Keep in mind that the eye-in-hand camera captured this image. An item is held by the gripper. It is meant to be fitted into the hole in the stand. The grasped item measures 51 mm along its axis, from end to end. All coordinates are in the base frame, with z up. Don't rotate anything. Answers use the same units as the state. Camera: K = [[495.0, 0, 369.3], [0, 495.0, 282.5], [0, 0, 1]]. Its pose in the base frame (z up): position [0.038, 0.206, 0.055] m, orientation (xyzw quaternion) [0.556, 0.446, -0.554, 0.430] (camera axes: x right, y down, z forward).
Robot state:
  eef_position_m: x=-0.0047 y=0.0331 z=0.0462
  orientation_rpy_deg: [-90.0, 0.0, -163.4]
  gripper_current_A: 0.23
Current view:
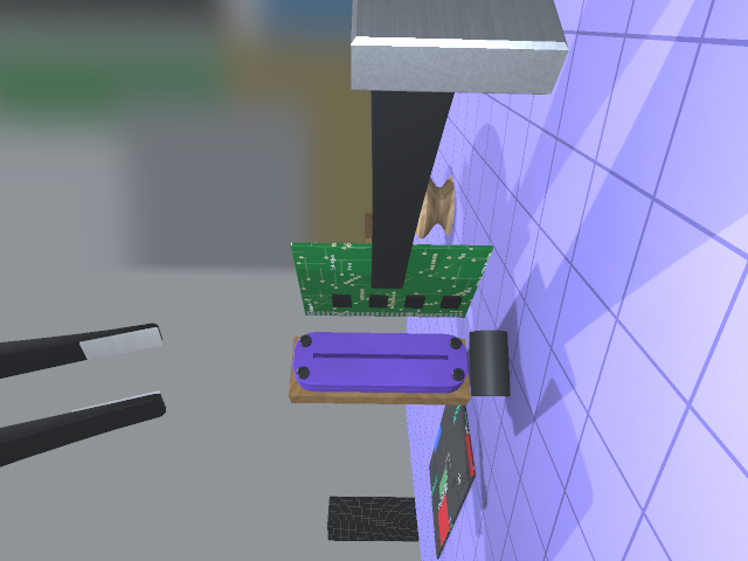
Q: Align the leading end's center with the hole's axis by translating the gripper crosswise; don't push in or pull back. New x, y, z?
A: x=-0.0047 y=0.0331 z=0.0461
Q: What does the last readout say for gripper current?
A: 0.23 A
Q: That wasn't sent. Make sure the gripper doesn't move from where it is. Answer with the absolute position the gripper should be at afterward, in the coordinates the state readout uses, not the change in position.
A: x=-0.0047 y=0.0331 z=0.0462
